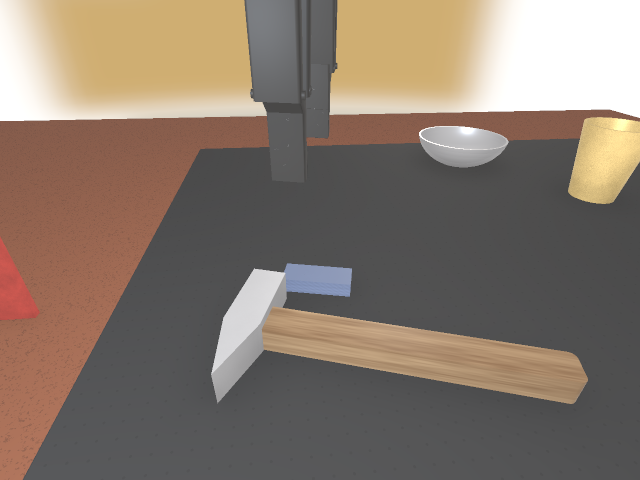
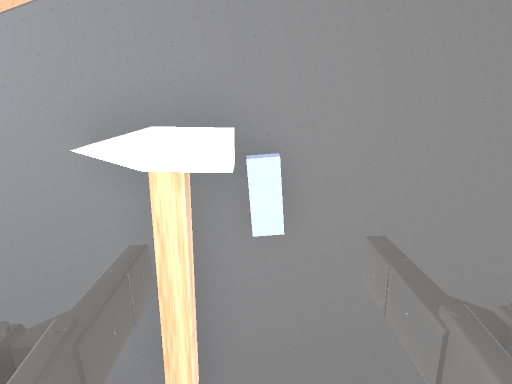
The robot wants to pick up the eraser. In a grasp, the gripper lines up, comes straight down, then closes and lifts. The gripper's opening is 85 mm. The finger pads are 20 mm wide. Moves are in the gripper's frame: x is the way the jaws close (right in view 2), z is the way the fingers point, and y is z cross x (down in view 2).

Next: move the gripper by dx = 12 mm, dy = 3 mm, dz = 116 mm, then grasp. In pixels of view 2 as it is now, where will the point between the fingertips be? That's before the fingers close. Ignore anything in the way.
(271, 189)

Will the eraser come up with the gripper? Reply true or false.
true
